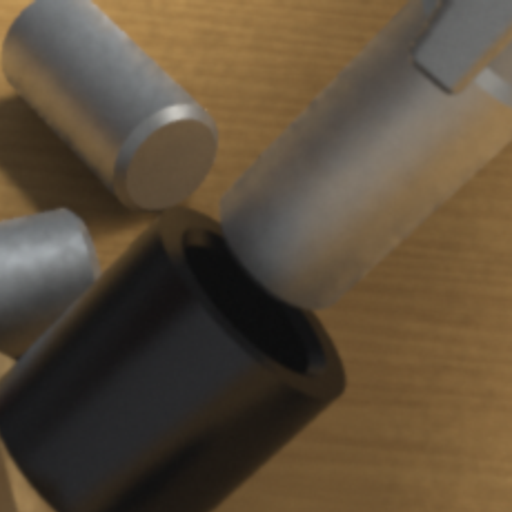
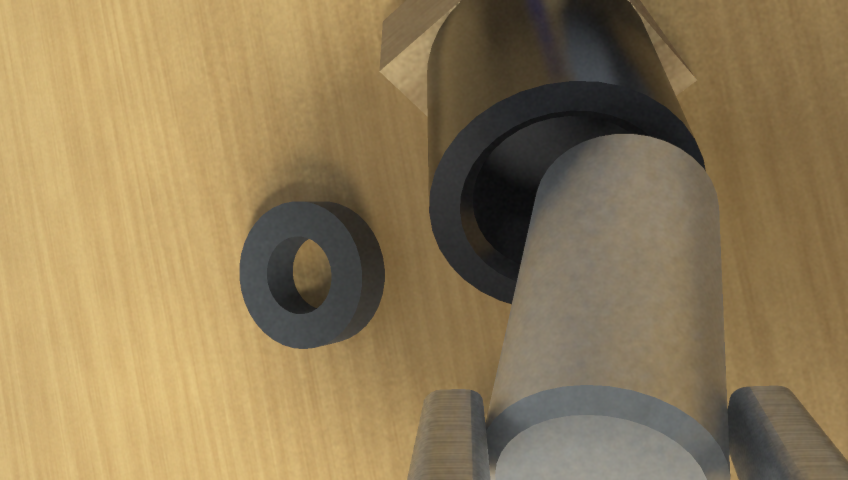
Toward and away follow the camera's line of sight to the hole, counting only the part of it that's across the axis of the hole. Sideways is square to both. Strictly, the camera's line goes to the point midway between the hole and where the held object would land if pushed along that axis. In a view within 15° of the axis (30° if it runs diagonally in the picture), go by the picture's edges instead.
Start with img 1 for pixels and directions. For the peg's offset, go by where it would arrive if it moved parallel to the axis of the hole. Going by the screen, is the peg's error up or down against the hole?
The error is up on the screen.
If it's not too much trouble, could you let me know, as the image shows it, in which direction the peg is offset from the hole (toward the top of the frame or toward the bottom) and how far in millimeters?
Toward the top of the frame, 3.5 mm
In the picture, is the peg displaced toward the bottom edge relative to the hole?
No
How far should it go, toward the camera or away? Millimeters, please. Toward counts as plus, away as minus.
+7.6 mm
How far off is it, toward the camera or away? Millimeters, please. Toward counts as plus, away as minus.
-7.6 mm
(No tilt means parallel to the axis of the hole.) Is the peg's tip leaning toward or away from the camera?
It's leaning away from the camera.
